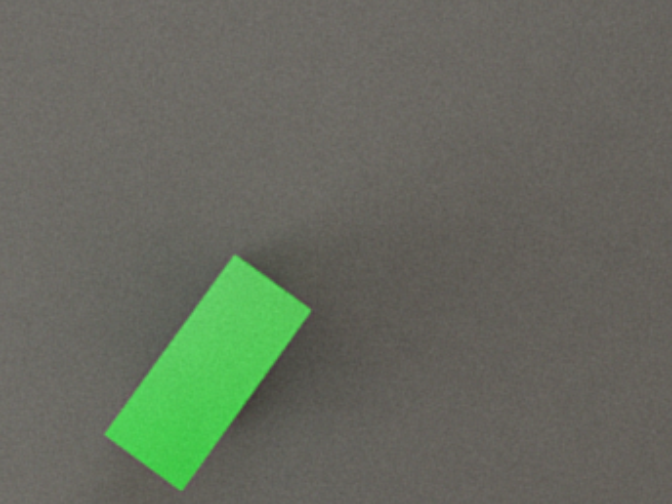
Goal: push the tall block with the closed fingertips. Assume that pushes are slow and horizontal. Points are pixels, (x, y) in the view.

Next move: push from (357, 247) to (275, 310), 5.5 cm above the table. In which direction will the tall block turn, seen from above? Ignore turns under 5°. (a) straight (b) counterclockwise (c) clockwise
a
